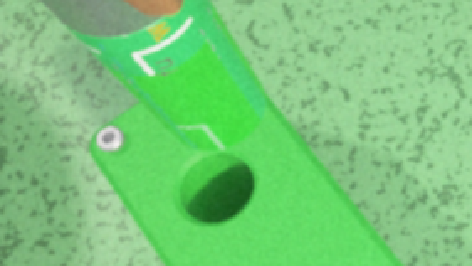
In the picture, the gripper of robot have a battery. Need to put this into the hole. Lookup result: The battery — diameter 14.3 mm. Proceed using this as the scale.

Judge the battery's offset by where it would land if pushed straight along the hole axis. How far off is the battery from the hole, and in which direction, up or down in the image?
2 mm down

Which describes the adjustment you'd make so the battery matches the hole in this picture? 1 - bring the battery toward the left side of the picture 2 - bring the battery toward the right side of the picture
1

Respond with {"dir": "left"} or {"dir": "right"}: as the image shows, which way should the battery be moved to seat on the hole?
{"dir": "left"}

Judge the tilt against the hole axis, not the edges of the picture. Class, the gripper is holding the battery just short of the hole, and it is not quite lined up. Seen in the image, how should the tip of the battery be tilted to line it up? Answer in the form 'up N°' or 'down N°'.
up 2°

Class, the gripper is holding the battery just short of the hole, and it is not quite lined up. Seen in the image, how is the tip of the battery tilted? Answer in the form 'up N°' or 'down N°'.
down 2°
